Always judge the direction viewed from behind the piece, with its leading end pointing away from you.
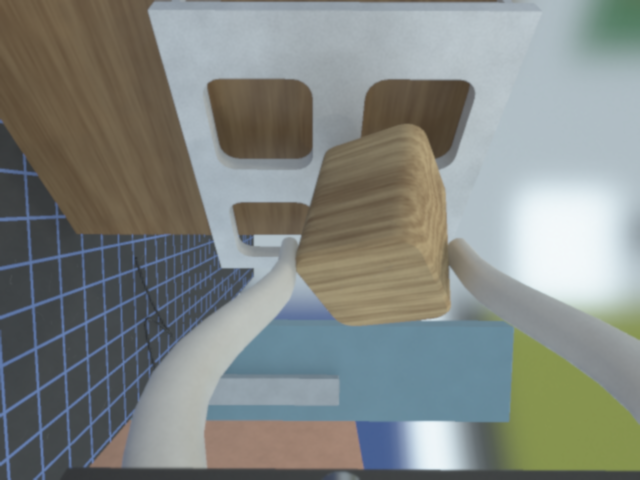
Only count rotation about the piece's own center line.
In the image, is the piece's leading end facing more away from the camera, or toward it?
Away
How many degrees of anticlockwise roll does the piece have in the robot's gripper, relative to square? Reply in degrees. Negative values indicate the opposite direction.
28
